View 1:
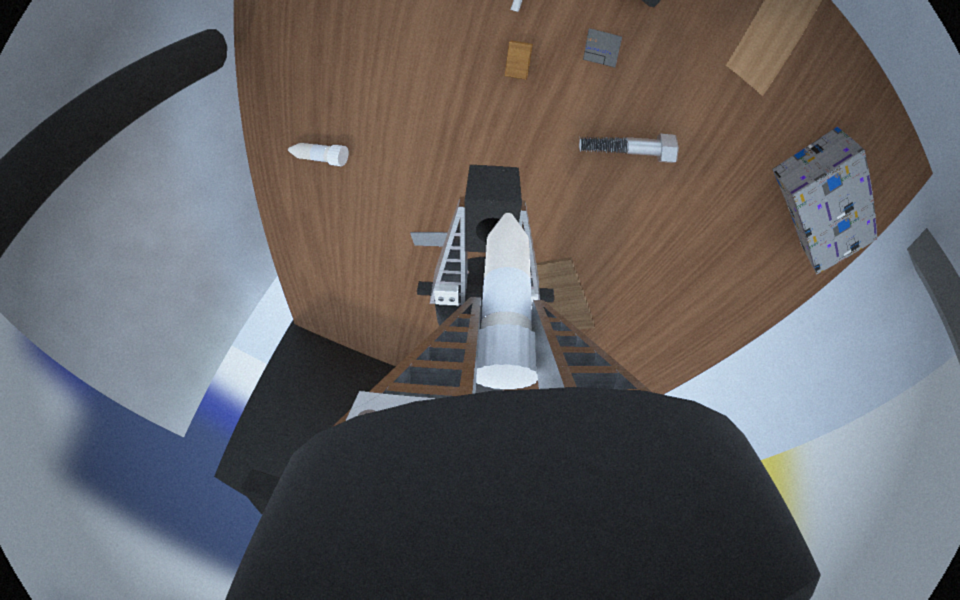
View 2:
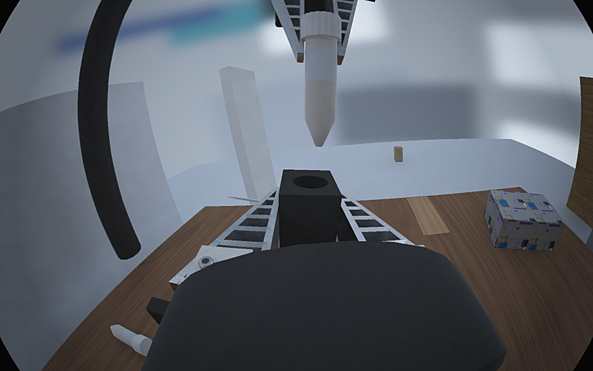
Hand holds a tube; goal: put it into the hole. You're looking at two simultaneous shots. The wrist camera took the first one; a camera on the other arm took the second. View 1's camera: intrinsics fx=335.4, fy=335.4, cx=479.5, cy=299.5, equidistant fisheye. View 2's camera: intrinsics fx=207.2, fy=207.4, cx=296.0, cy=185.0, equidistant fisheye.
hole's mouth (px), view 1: (492, 231)
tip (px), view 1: (508, 216)
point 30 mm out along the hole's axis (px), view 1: (491, 269)
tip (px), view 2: (318, 146)
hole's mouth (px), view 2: (310, 181)
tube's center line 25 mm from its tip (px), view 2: (320, 107)
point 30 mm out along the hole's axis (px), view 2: (312, 127)
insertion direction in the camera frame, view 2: [-0.02, 0.93, 0.37]
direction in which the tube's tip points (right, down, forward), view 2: [-0.01, 0.91, 0.42]
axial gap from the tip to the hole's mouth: 15.6 mm
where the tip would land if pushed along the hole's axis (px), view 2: (317, 169)
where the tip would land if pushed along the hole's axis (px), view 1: (507, 198)
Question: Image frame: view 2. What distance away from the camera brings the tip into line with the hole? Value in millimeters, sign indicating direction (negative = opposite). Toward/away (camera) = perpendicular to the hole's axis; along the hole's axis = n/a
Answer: -24.2
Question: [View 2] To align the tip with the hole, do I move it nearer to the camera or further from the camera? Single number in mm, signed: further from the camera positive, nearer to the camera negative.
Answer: -24.2
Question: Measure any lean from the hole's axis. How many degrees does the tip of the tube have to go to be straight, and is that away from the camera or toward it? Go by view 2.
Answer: 3°, toward the camera
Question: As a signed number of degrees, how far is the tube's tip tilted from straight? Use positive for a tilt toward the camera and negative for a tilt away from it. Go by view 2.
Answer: -3°
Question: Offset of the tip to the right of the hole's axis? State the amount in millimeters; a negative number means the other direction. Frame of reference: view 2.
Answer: 4.0
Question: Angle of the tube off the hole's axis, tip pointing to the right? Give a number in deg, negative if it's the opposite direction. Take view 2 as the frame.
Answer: 1
